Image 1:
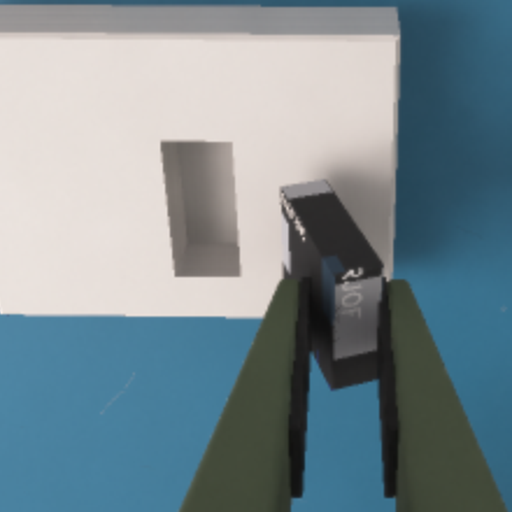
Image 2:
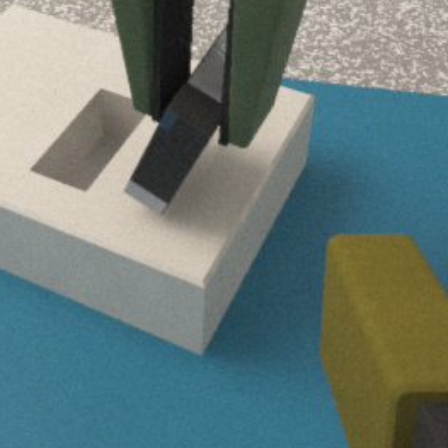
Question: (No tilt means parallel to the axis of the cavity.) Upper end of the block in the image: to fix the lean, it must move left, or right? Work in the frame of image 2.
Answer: left

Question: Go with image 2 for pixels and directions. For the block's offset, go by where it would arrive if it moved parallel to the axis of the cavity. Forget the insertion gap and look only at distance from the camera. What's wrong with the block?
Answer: Too close to the camera.

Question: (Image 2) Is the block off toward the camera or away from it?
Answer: toward

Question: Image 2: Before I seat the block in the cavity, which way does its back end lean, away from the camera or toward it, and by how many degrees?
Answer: Toward the camera, by 15 degrees.

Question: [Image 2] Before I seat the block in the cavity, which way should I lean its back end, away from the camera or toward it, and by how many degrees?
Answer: Away from the camera, by 15 degrees.

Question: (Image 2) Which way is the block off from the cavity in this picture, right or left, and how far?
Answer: Right, 15.0 mm

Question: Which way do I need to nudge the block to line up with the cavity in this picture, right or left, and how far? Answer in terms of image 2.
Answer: Left, 15.0 mm

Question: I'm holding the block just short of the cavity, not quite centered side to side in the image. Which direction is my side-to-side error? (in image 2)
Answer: Rightward.
